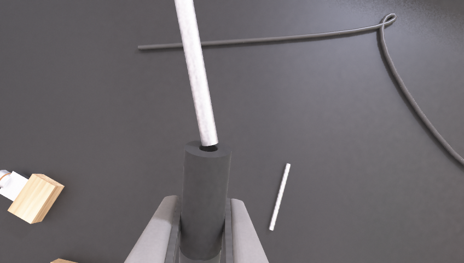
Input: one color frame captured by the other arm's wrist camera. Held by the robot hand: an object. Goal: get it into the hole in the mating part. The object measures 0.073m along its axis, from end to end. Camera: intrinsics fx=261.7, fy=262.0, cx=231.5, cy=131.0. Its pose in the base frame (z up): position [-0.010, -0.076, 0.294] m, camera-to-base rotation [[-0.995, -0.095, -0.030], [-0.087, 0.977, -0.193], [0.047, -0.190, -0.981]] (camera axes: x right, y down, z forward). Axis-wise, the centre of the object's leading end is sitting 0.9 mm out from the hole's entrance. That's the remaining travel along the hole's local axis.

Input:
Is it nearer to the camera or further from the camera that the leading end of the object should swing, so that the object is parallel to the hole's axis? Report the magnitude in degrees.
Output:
7° further
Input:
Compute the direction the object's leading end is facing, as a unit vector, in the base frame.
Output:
[-0.26, 0.89, -0.36]
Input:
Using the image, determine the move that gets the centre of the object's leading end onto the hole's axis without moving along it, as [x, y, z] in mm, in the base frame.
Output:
[0.4, 0.8, 1.4]
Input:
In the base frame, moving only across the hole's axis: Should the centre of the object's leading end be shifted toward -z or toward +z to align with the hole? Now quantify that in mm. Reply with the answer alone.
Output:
1.4 mm +z
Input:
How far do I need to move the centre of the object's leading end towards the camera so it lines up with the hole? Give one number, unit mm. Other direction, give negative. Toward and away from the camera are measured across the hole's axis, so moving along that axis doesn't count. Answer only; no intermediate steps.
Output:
+1.5
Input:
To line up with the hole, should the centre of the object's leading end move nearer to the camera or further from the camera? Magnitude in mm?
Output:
1.5 mm nearer
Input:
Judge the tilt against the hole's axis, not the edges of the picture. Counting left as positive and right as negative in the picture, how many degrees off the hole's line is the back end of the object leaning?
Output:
15°
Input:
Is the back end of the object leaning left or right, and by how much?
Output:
Left, 15°
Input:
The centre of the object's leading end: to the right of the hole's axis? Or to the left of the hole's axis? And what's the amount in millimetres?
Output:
0.5 mm right
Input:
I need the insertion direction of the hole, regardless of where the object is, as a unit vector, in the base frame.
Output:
[0.00, 0.88, -0.48]
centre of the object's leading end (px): (210, 143)
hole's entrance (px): (208, 147)
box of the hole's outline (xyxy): [199, 144, 217, 151]
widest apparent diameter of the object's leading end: 17 px
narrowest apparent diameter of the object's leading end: 4 px
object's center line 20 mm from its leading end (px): (198, 79)
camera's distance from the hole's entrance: 8.2 cm
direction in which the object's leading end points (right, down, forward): [0.16, 0.97, 0.19]
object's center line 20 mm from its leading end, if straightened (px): (215, 79)
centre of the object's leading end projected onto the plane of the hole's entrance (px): (209, 146)
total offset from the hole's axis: 1.6 mm
